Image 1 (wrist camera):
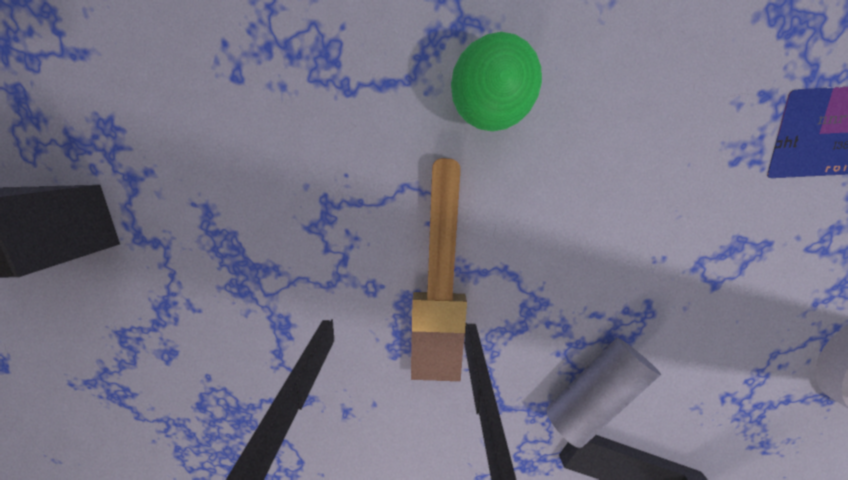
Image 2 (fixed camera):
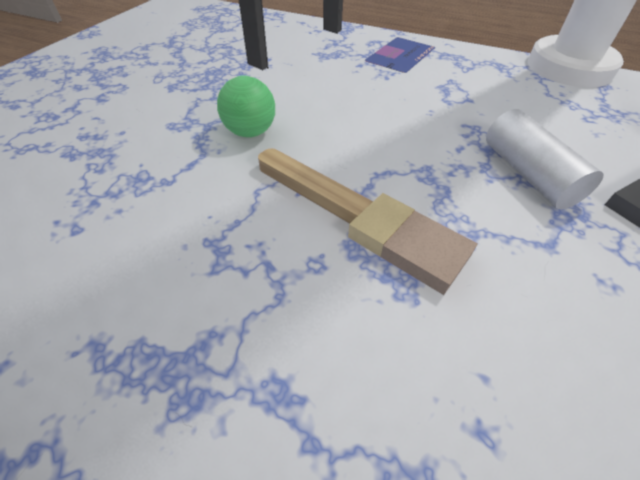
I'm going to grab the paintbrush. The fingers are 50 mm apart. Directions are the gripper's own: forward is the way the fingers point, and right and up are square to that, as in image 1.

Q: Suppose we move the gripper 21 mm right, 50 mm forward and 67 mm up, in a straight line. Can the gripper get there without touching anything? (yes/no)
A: yes
